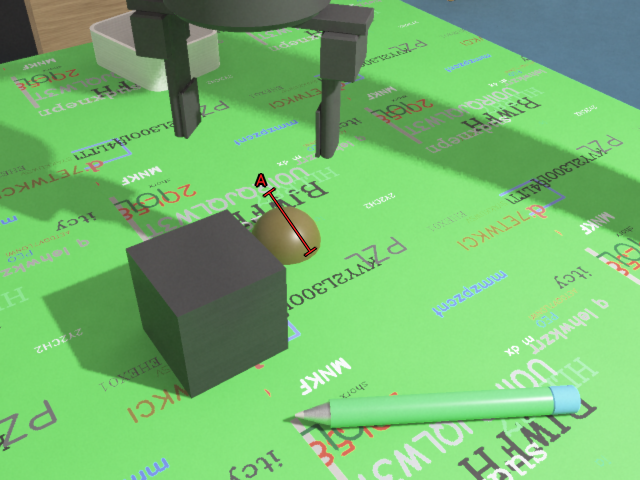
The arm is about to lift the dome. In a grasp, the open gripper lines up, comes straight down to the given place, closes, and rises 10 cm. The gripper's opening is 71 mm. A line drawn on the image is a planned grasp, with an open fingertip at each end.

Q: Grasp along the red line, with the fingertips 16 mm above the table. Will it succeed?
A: No
